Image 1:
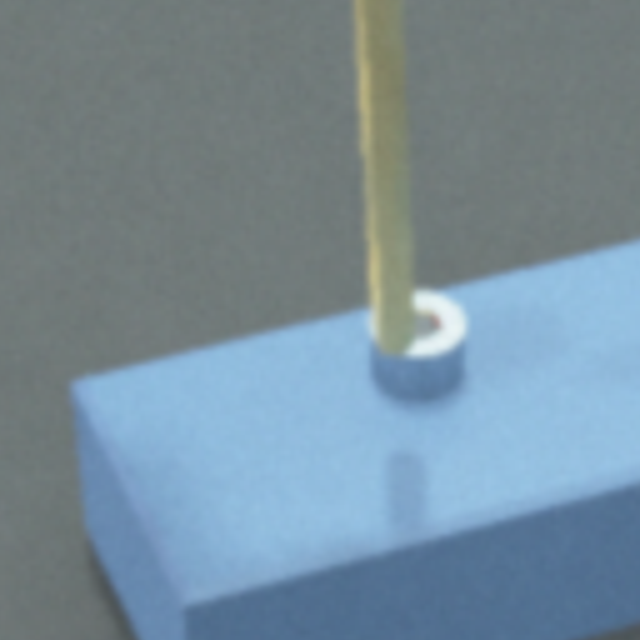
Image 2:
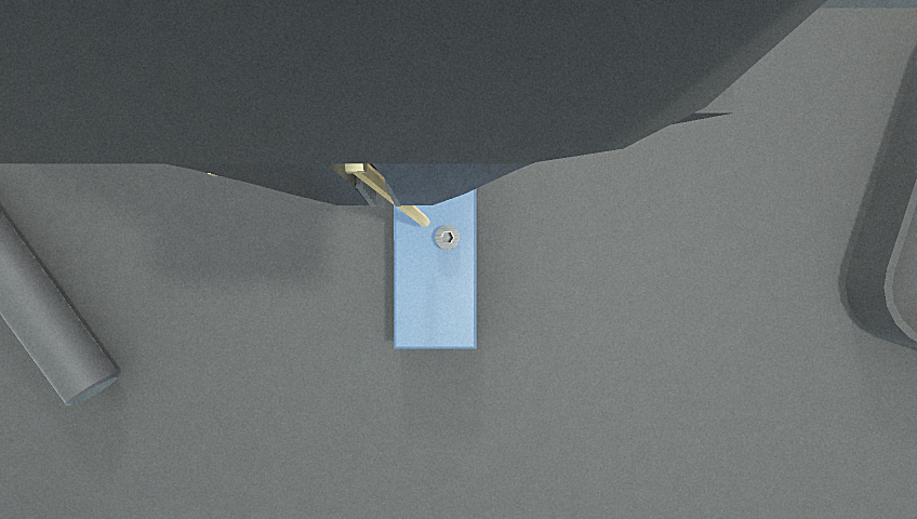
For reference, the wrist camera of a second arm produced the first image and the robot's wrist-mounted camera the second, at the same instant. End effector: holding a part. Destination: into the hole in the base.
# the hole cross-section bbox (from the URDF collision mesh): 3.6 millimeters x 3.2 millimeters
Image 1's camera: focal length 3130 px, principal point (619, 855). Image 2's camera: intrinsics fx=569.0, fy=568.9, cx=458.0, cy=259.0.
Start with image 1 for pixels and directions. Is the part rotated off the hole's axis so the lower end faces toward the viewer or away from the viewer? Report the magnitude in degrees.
away, 7.0°

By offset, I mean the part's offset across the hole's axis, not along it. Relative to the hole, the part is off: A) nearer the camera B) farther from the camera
A

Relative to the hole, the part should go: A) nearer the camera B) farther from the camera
B

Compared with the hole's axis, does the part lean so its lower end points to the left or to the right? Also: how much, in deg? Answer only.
right, 1.9°

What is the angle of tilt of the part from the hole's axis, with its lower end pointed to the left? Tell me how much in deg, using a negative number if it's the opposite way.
-1.9
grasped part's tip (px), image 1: (395, 343)
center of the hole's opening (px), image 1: (417, 323)
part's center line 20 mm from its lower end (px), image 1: (385, 145)
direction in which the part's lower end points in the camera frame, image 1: [-0.03, 0.55, 0.84]
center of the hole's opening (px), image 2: (447, 237)
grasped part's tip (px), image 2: (425, 222)
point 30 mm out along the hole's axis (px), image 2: (445, 233)
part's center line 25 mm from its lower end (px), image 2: (409, 209)
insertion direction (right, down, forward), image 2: [0.00, -0.01, 1.00]
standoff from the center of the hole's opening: 0.0045 m
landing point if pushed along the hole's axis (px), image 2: (426, 222)
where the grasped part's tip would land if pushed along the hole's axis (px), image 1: (395, 390)
